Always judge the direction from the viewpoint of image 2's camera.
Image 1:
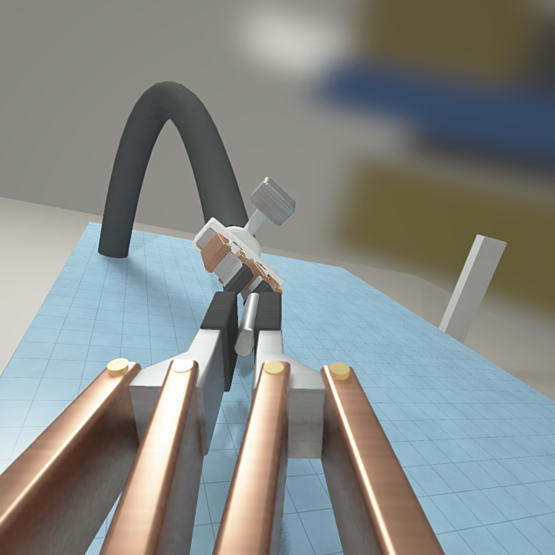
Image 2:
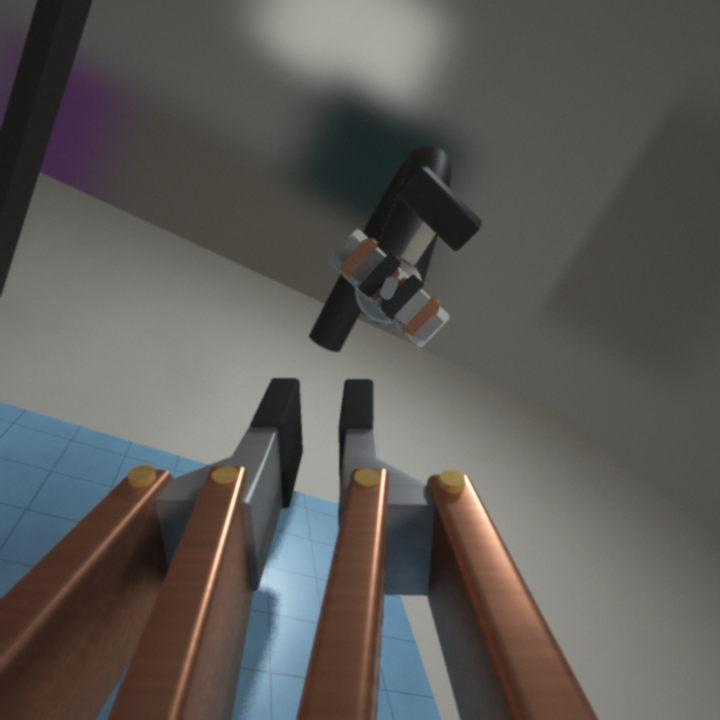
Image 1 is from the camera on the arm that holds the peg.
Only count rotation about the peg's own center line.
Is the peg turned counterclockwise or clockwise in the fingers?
counterclockwise
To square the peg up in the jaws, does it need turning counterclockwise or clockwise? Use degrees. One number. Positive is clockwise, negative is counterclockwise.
20
